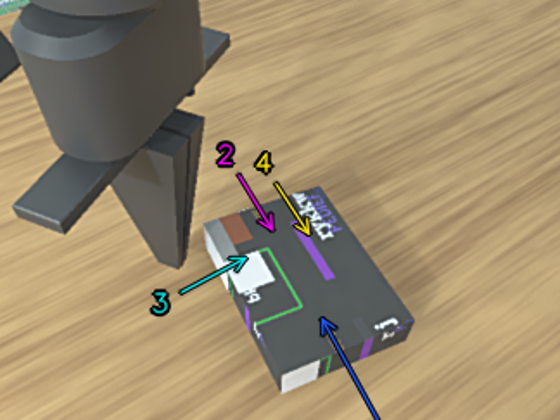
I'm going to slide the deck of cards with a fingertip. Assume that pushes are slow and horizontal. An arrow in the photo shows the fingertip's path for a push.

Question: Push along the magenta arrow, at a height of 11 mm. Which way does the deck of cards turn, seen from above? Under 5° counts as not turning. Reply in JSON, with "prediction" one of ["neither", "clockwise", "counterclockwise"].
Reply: {"prediction": "neither"}
